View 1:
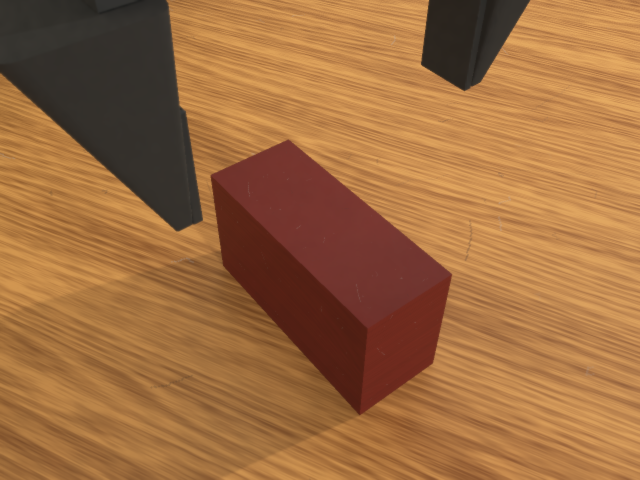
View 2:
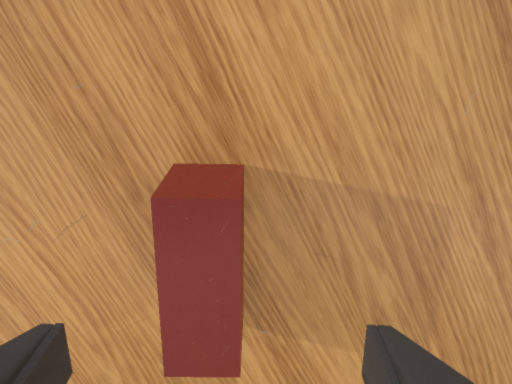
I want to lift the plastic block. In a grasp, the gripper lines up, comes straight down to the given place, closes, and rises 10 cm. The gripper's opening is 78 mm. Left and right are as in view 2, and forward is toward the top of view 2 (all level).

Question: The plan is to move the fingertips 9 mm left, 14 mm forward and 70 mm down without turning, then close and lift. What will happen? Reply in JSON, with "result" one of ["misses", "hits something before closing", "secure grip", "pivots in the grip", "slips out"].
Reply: {"result": "secure grip"}

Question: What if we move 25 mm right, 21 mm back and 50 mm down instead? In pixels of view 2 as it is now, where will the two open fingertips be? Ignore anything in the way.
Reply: [194, 303] and [391, 304]

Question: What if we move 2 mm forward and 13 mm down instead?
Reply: [86, 312] and [353, 313]

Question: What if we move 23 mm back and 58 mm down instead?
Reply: [136, 296] and [324, 297]
